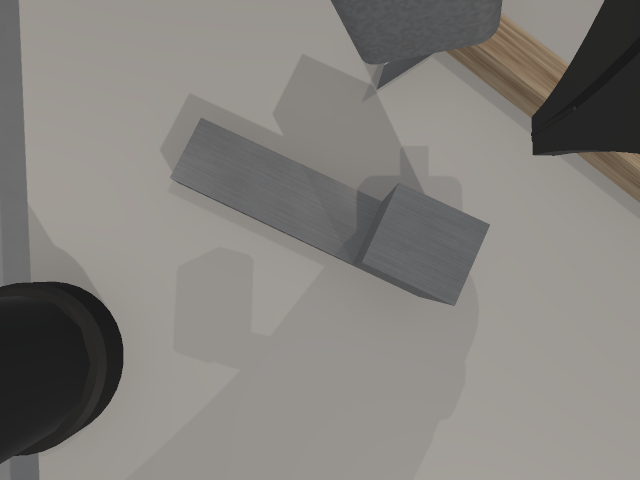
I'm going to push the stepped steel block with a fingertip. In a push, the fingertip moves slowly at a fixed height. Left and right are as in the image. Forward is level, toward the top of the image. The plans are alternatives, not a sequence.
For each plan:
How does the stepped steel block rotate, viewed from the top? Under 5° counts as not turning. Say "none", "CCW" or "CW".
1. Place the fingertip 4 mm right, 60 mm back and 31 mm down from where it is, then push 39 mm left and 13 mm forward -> none
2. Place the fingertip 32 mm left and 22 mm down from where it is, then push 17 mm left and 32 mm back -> CW
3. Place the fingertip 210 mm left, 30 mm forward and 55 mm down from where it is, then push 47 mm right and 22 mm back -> none
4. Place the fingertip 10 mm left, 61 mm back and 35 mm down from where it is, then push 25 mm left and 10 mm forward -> none
